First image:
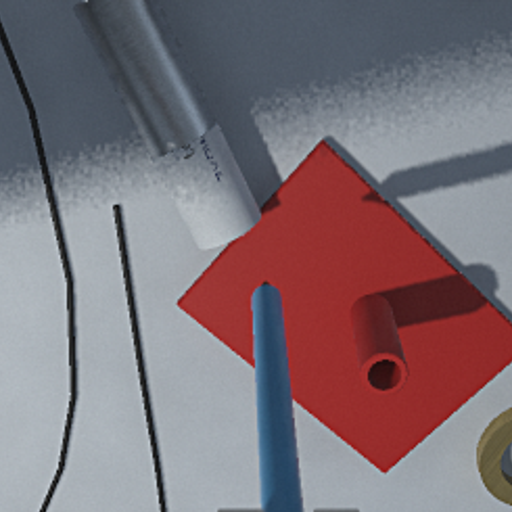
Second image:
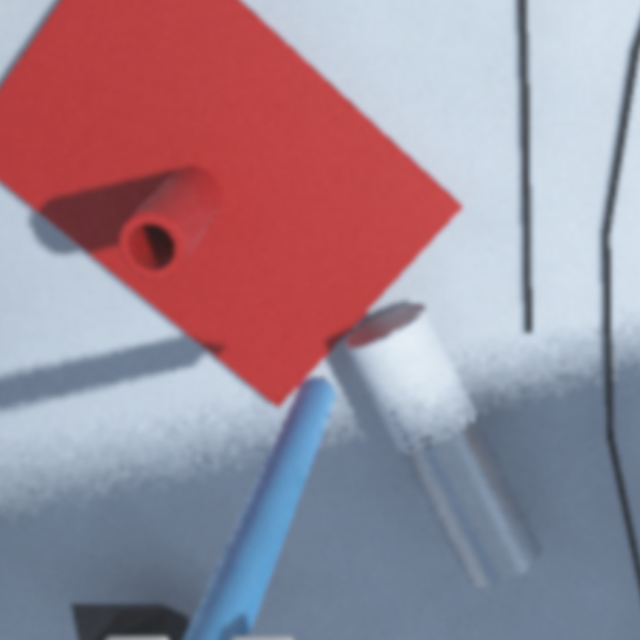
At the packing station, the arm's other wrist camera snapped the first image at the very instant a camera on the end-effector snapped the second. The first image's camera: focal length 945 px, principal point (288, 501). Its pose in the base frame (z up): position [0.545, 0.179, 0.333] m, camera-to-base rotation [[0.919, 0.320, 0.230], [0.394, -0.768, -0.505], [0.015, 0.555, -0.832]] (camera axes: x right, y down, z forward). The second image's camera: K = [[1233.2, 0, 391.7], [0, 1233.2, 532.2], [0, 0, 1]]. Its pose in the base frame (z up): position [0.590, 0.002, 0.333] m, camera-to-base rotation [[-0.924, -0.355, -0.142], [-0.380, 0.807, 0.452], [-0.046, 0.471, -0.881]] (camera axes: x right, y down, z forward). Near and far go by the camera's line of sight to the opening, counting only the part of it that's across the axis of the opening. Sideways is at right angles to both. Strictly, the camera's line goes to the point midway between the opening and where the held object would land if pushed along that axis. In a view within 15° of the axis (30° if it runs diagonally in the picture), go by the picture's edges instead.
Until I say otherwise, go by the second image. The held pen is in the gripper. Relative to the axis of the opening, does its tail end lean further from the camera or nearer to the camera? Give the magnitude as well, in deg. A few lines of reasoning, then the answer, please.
If it were straight, the held pen would be seen about 22° from end-on
It's seen about 20° from end-on
Its tail end leans 22 - 20 = 2° nearer to the camera, so its leading end points further from the camera
So: 2° nearer
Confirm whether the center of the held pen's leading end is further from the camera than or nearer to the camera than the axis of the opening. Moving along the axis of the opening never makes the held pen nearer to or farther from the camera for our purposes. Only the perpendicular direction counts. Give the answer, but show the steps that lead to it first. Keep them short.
The second image: leading end at (323, 377), opening at (152, 246)
The first image: leading end at (265, 282), opening at (384, 375)
Let g be the gap along the axis, d the offset away from the second image's camera, and s the offset to the right in the second image
s ≈ 41.9 mm
In the second image it looks -2.1 mm out along the axis: 0.34 g + 0.91 d - 0.23 s = -2.1
In the first image it looks -30.8 mm out along the axis: 0.45 g - 0.65 d - 0.61 s = -30.8
Solving: g = 0.2 mm, d = 8.2 mm
So: further
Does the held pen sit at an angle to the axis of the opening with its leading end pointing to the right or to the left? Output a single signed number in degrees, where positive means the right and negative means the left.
3
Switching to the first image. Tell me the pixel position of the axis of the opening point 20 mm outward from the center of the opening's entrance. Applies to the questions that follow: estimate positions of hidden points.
(392, 409)
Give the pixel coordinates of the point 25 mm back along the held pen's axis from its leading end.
(268, 323)
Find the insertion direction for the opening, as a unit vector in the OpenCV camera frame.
[-0.01, -0.56, 0.83]
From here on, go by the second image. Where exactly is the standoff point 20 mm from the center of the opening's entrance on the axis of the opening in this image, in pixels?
(128, 276)
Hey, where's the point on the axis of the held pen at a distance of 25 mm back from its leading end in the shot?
(306, 420)
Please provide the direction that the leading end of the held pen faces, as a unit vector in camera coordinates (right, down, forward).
[0.08, -0.43, 0.90]
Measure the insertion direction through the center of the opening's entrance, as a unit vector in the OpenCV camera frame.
[0.05, -0.47, 0.88]
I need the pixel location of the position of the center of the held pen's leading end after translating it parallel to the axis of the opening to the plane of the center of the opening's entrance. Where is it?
(323, 377)
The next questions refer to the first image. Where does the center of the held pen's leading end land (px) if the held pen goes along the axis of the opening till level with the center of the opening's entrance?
(265, 281)
